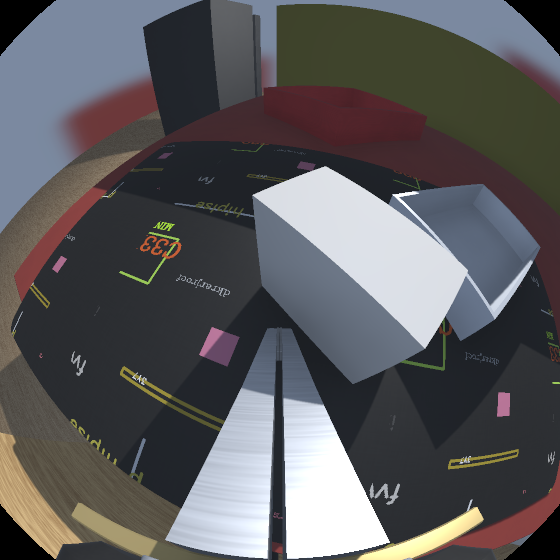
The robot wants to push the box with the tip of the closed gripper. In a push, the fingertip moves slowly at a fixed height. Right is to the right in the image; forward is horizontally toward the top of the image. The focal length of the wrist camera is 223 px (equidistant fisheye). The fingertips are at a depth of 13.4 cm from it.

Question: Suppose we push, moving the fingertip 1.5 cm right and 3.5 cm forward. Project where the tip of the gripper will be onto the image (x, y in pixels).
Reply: [300, 283]

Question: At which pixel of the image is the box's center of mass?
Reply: [344, 279]

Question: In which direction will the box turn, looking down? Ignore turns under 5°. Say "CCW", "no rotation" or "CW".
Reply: CW
